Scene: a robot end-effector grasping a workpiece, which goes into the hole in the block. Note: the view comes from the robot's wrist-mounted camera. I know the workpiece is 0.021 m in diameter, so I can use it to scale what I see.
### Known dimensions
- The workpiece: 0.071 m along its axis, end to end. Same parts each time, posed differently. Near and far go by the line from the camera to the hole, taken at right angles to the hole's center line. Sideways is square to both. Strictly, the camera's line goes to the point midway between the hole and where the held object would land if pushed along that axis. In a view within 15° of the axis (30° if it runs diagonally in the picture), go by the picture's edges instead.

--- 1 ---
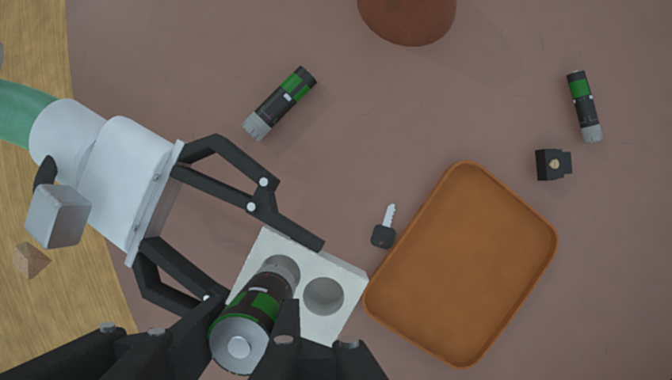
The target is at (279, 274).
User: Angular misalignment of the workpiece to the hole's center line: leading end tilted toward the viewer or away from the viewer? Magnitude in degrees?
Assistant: 0 degrees
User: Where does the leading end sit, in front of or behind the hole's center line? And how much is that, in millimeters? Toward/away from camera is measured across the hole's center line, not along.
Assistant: 0 mm
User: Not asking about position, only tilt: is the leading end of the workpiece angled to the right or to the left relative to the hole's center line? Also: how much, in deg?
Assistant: 0 degrees
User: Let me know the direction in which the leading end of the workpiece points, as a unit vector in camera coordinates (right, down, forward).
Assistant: [-0.02, -0.01, 1.00]

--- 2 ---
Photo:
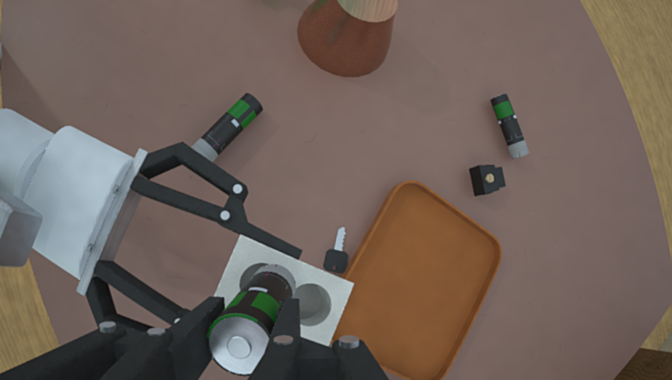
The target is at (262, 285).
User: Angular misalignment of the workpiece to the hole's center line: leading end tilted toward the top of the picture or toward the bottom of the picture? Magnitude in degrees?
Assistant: up, 10 degrees
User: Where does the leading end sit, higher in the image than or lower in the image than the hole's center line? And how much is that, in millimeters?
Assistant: higher, 1 mm
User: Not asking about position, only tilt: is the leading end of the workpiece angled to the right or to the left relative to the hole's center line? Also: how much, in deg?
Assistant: right, 14 degrees
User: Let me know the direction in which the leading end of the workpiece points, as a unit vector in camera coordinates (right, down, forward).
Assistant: [-0.02, -0.01, 1.00]

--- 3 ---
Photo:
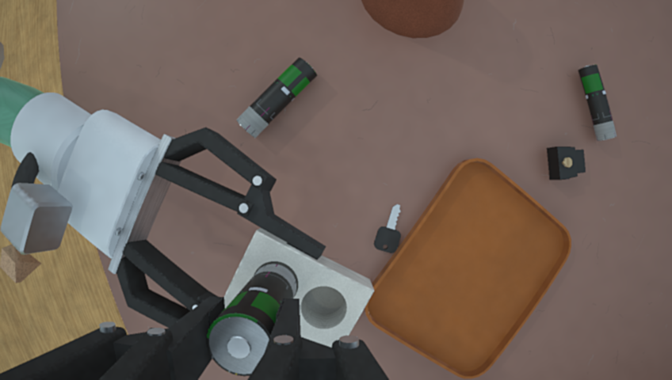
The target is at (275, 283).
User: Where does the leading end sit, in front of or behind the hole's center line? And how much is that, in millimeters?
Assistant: 0 mm
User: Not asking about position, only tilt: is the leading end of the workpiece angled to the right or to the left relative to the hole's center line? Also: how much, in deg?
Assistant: 0 degrees
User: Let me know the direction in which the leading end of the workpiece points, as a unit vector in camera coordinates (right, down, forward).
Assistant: [-0.01, -0.01, 1.00]

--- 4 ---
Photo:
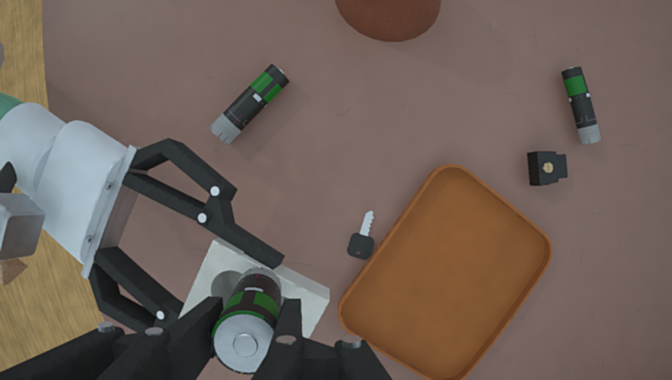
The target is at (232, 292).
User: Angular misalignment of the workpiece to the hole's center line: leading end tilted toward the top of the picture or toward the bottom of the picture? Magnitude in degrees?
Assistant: down, 2 degrees
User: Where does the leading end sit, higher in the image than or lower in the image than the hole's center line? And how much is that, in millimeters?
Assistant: higher, 3 mm
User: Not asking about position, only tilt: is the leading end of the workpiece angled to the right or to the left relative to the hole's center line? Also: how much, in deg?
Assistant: left, 7 degrees
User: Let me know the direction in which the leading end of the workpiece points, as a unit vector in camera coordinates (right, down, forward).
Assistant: [-0.14, 0.02, 0.99]

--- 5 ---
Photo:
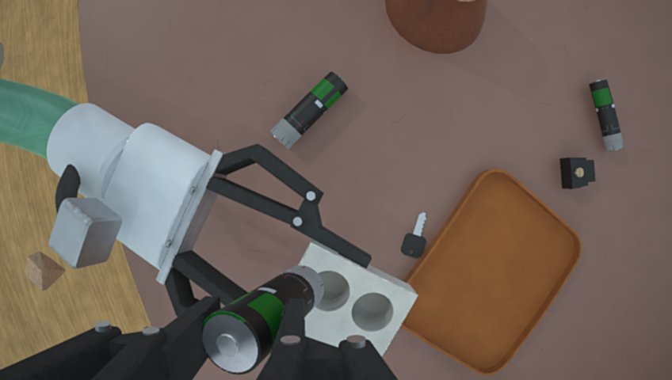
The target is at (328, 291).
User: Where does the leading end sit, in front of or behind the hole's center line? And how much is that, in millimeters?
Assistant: in front, 5 mm
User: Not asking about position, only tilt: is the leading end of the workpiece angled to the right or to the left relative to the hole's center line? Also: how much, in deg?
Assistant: right, 14 degrees
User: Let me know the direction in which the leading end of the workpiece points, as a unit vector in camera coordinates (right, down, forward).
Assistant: [0.23, -0.01, 0.97]

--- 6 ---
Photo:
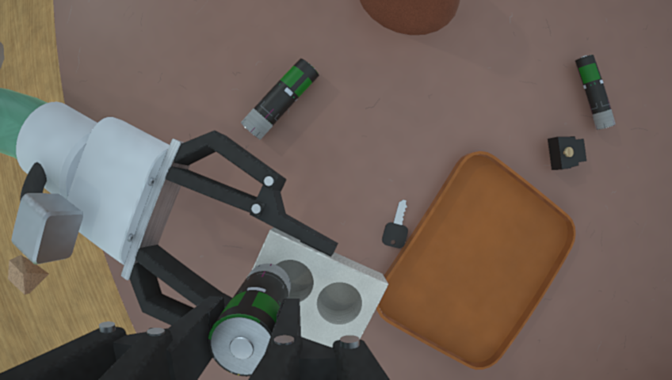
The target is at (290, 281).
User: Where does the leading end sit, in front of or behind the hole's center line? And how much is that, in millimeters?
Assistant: behind, 5 mm
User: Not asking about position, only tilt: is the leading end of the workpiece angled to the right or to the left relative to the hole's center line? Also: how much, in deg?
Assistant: left, 3 degrees
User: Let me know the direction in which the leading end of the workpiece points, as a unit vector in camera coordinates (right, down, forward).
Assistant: [-0.06, -0.02, 1.00]

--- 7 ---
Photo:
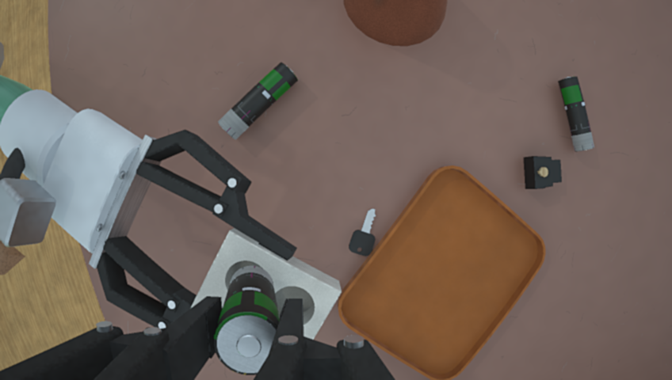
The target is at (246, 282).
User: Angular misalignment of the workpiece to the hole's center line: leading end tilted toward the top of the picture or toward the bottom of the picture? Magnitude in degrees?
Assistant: down, 1 degree
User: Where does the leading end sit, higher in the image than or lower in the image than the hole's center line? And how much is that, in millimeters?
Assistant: 0 mm
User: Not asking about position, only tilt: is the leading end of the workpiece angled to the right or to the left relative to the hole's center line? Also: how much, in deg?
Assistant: left, 9 degrees
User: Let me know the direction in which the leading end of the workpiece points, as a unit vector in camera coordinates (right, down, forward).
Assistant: [-0.20, 0.01, 0.98]

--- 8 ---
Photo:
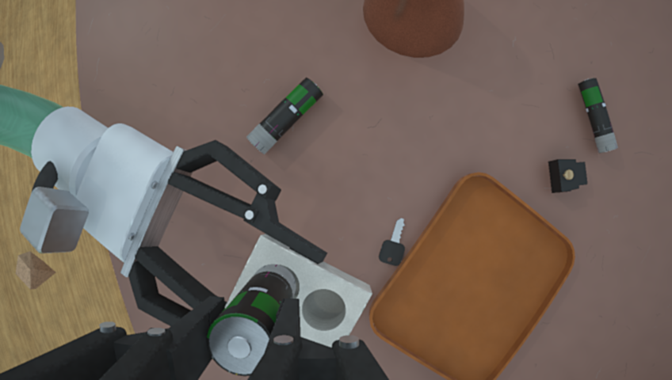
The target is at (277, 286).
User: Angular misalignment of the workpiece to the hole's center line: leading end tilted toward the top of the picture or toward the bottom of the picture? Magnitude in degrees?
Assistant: up, 4 degrees
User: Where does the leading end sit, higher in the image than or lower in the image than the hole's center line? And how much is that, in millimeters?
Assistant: higher, 3 mm
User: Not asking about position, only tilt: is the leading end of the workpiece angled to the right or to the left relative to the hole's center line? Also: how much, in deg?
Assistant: left, 2 degrees
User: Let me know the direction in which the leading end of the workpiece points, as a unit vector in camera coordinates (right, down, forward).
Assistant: [-0.02, -0.01, 1.00]
